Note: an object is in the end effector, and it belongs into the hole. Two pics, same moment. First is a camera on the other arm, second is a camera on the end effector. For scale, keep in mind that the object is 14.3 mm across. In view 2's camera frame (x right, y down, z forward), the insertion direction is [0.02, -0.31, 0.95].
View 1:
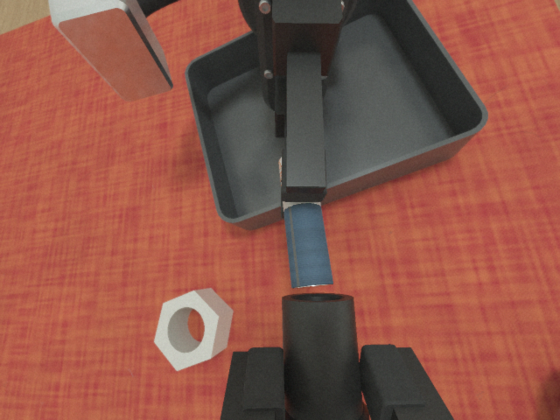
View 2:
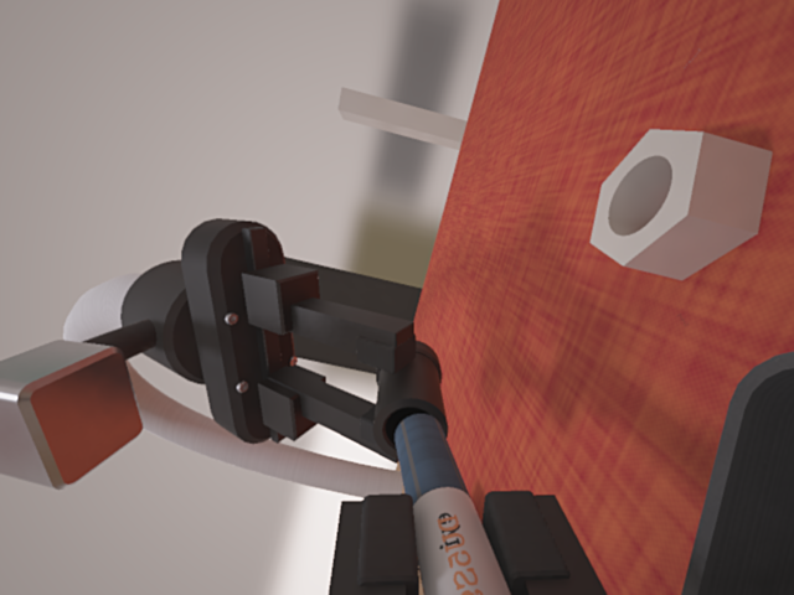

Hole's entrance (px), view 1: (317, 296)
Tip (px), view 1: (312, 286)
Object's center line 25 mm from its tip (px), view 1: (303, 217)
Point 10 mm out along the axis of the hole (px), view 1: (315, 265)
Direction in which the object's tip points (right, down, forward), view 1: [0.09, 0.93, -0.35]
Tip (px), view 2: (418, 434)
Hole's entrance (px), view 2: (410, 430)
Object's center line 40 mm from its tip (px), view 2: (458, 570)
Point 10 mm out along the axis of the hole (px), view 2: (411, 455)
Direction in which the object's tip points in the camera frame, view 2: [-0.12, -0.24, 0.96]
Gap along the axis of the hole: 2.9 mm
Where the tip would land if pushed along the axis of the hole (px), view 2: (418, 427)
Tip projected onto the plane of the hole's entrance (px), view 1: (312, 296)

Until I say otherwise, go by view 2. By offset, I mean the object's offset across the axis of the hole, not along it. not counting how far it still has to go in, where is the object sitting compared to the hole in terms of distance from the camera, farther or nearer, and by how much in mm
nearer, 0.9 mm

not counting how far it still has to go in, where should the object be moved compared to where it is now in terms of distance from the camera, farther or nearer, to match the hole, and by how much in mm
farther, 0.9 mm

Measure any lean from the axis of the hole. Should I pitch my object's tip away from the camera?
No.

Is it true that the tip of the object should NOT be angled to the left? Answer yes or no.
yes

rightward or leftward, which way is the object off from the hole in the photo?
rightward

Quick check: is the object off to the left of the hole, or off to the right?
It's off to the right.

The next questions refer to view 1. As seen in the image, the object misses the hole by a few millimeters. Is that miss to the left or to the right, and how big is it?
To the left, 1.3 mm
